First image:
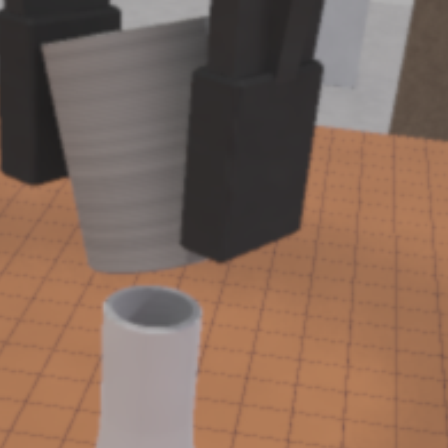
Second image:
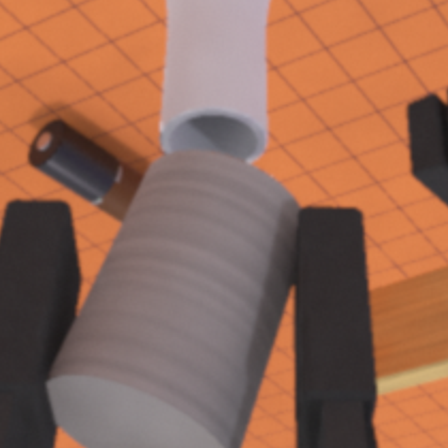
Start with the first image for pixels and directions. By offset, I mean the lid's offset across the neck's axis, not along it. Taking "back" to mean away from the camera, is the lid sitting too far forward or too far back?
too far forward
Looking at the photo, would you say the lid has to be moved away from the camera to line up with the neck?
Yes
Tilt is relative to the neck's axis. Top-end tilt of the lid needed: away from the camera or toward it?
The top end needs tilting 13° toward the camera.
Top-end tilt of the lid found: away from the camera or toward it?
The top end is tilted 13° away from the camera.
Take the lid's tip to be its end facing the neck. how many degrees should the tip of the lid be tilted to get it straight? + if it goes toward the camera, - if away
-13°
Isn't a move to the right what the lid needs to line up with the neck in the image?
No
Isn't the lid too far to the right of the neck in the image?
Yes
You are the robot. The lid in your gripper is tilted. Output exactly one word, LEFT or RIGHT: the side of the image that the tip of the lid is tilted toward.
RIGHT
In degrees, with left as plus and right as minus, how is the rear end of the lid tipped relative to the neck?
+13°
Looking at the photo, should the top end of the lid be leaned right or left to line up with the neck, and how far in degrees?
Right, 13°
